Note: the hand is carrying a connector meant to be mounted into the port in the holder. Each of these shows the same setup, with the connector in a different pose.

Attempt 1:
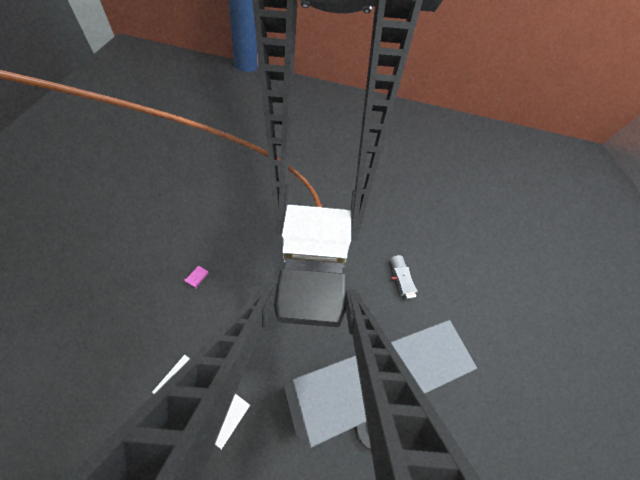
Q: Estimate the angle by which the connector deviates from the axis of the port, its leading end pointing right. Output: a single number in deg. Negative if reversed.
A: 0
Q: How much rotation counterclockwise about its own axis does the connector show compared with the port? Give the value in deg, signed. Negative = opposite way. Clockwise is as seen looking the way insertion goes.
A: 0
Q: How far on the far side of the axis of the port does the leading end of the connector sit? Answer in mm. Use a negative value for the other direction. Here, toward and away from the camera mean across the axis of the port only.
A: 0
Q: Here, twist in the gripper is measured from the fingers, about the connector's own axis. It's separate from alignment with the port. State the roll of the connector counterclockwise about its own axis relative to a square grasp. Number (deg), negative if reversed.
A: 0
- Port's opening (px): x=314, y=259
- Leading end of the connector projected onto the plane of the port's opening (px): x=314, y=259

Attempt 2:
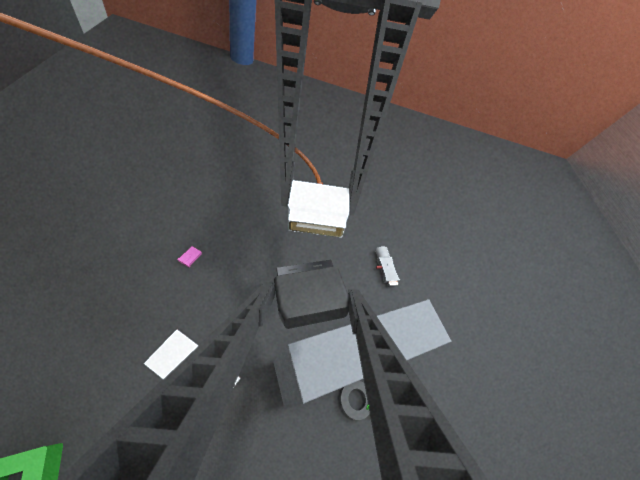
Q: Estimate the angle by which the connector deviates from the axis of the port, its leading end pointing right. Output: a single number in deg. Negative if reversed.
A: -17
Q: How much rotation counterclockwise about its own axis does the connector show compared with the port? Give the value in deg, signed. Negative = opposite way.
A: 4
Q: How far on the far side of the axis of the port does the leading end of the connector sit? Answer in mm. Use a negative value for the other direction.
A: 0
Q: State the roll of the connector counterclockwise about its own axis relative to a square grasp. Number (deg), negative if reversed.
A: 1
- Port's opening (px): x=316, y=229
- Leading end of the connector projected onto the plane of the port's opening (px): x=308, y=227

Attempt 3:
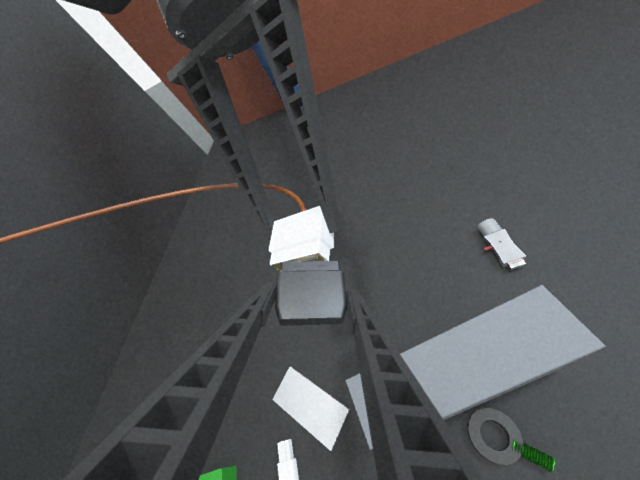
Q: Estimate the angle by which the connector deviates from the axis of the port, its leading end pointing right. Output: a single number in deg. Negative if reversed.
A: -6
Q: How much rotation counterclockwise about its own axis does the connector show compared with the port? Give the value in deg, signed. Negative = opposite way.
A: -34
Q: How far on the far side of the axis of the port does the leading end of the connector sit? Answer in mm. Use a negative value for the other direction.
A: -7
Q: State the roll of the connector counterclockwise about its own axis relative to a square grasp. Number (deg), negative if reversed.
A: 0
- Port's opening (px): x=298, y=263
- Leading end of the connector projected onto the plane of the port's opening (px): x=310, y=258

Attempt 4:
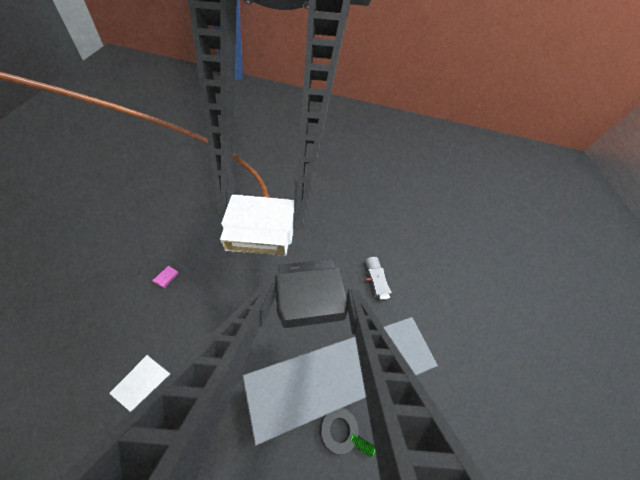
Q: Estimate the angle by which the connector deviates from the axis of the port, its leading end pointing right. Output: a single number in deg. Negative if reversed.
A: -12
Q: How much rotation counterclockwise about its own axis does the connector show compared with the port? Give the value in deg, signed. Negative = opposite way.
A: 0
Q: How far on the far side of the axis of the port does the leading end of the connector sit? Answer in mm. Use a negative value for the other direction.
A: 0
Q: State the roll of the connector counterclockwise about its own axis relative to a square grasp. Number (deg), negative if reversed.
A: 1
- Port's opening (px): x=254, y=247
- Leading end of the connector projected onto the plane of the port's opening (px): x=307, y=257

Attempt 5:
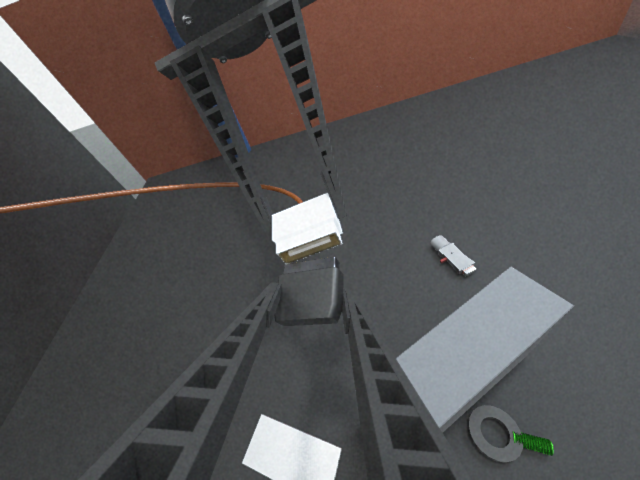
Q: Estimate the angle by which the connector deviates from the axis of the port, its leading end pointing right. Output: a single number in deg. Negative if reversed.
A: 12
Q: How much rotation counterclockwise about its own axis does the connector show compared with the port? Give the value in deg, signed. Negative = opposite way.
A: 4
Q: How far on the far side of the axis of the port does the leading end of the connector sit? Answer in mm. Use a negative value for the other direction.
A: 6
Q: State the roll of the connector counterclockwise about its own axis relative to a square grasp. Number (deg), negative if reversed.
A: 28
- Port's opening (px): x=309, y=248
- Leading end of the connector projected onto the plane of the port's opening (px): x=310, y=256

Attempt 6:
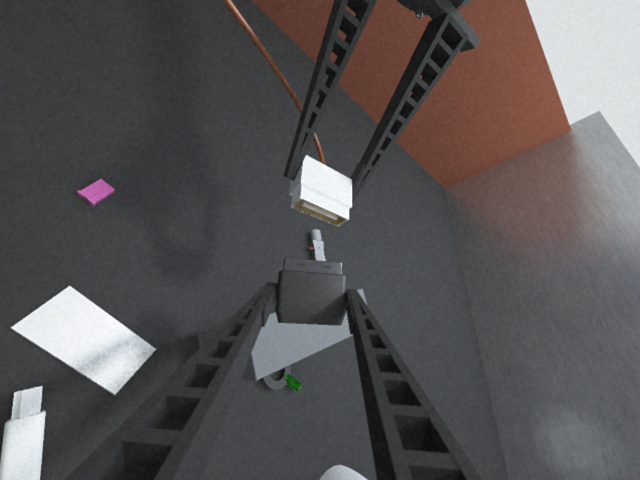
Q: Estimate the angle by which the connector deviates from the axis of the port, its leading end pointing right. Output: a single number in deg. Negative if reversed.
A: -1
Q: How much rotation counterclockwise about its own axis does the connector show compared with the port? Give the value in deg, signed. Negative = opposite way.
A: 23
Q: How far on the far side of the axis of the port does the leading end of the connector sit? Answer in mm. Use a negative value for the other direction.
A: -1
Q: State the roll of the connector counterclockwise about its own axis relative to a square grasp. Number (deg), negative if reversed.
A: -9
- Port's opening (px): x=320, y=213
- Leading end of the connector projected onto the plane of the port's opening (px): x=316, y=211

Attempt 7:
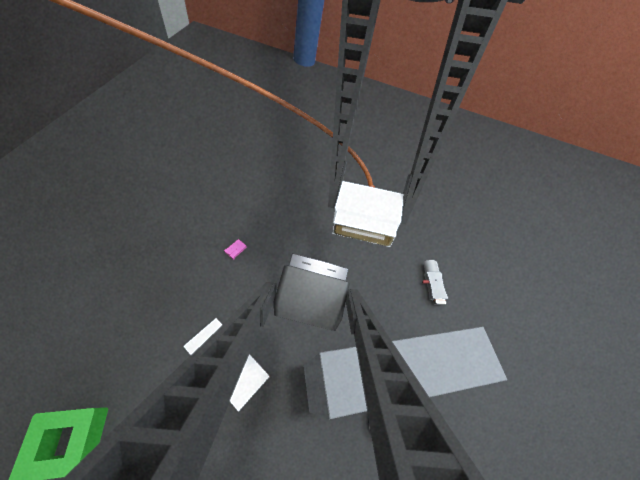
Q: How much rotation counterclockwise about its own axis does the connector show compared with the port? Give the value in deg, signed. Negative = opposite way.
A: -10
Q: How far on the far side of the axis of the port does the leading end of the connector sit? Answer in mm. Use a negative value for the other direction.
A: 1
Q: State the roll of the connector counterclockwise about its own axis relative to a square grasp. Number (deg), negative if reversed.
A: -8
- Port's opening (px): x=362, y=235
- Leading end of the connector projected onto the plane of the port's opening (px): x=329, y=228

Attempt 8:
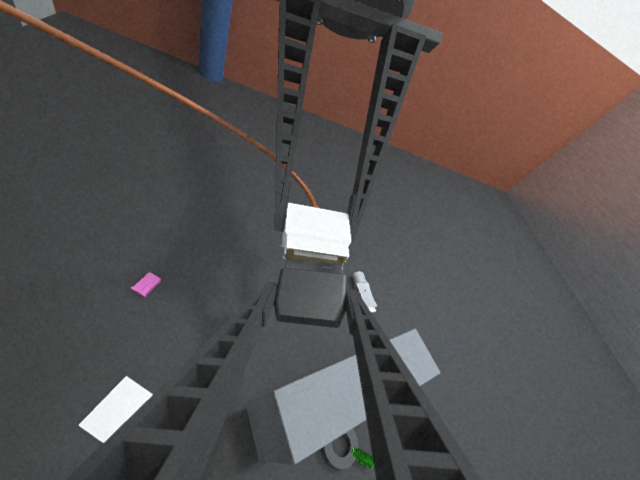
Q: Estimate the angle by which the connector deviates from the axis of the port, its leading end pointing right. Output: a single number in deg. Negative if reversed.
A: 6
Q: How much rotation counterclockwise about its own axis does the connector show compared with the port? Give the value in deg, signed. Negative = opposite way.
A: 12
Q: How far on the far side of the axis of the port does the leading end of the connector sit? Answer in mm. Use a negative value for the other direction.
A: 3
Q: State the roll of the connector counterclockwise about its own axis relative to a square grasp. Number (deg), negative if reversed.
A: 0
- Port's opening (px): x=316, y=257
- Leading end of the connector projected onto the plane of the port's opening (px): x=314, y=260
